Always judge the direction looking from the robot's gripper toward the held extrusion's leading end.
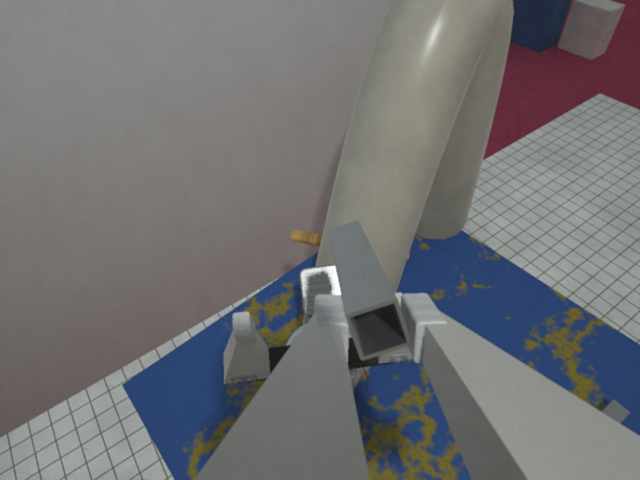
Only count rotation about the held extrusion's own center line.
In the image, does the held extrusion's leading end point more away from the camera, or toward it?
away
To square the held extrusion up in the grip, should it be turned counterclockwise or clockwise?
clockwise
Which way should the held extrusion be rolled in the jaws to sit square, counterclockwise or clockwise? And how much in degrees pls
clockwise, 19°
